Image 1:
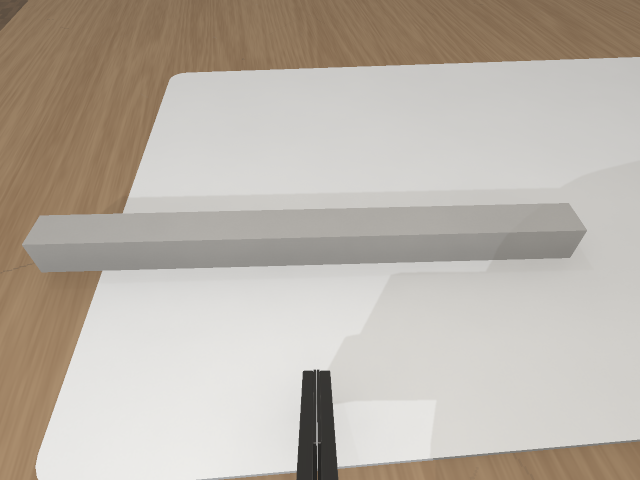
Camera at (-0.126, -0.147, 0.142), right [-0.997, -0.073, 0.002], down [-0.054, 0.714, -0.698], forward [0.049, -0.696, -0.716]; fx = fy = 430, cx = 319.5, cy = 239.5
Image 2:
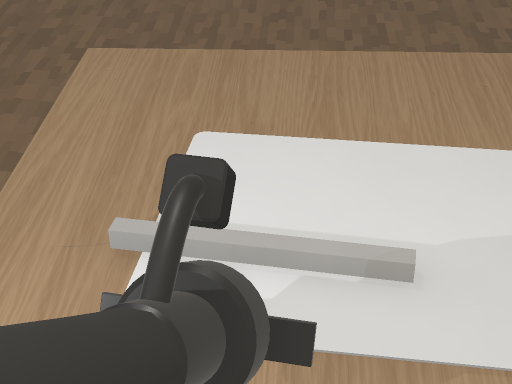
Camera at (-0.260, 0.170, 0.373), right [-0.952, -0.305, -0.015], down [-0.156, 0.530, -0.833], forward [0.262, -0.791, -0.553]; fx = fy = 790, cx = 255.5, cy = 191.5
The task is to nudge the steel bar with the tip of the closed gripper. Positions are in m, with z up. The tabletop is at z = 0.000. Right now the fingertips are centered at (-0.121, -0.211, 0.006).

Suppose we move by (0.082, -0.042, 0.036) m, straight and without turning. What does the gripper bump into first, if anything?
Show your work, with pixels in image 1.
Path of the gripper's tip: (316, 388) to (90, 209)
Height above the table: 0.006 m to 0.043 m
Nothing is in the way.
Answer: Nothing
